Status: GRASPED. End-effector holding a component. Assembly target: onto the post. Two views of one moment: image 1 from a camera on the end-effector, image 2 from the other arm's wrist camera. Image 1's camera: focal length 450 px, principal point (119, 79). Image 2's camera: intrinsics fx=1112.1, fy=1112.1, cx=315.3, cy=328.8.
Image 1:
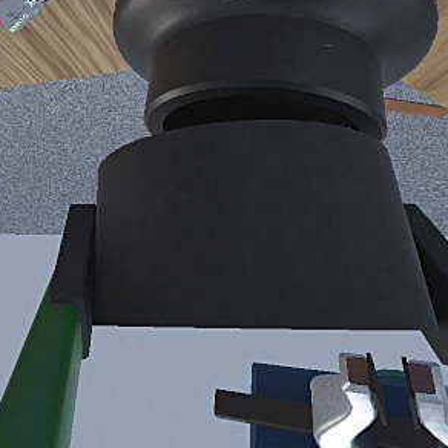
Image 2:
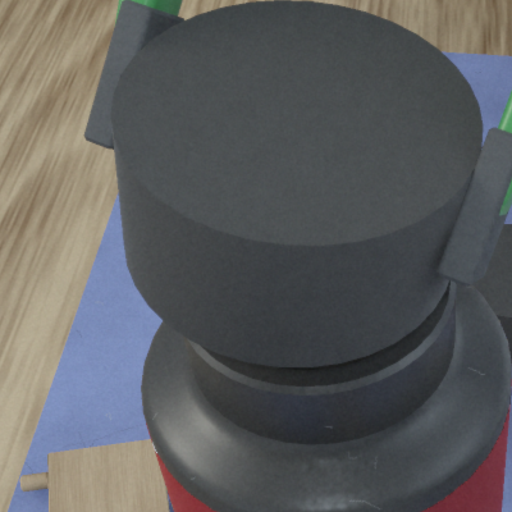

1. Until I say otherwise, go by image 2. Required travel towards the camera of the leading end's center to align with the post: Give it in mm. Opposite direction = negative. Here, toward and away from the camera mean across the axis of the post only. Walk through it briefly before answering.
Image 2: leading end at (290, 237), post at (314, 281)
Image 1: leading end at (234, 173), post at (255, 137)
Let g be the gap along the axis, d the offset away from image 2's camera, and s the offset to the right in image 2
s ≈ -2.8 mm
In image 2 it looks 6.7 mm out along the axis: 0.7 g + 0.71 d + 0.01 s = 6.7
In image 1 it looks 6.3 mm out along the axis: 0.93 g - 0.34 d - 0.13 s = 6.3
Solving: g = 7.2 mm, d = 2.3 mm
Final answer: 2.3
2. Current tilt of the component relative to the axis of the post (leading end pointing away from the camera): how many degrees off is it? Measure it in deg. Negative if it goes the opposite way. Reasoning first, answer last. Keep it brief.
If it were straight, the component would be seen about 47° from end-on
It's seen about 44° from end-on
Its rear end leans 47 - 44 = 3° towards the camera, so its leading end points away from the camera
Final answer: 3
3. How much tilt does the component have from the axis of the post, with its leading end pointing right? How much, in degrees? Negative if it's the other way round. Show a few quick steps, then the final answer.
Leading end at (290, 237)
20 mm back along its center line: (297, 130)
If it were straight, that would be at (275, 125)
The difference has a component of 21.4 px right
At about 7.75 px/mm, that's 21.4 / 7.75 = 2.8 mm
Its rear end leans asin(2.8 / 20) = 8° that way, so its leading end points left
Final answer: -8
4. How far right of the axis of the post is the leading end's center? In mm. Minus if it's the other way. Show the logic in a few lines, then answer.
Leading end at (290, 237), post at (314, 281)
Gap along the axis ≈ 7.3 mm
Pushed straight on, it lands at (295, 273)
Its miss has a component of 18.7 px left
Scale that way ≈ 6.81 px/mm
Offset = 18.7 / 6.81 = 2.7 mm
Final answer: -2.7
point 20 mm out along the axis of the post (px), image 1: (252, 254)
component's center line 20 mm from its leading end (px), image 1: (248, 302)
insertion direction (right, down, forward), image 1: [0.16, -0.88, 0.45]
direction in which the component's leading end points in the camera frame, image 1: [0.01, -0.88, 0.47]
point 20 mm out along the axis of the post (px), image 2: (302, 176)
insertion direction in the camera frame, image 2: [0.08, 0.67, 0.74]
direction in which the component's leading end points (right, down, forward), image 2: [-0.06, 0.63, 0.78]
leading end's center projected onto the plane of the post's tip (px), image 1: (236, 133)
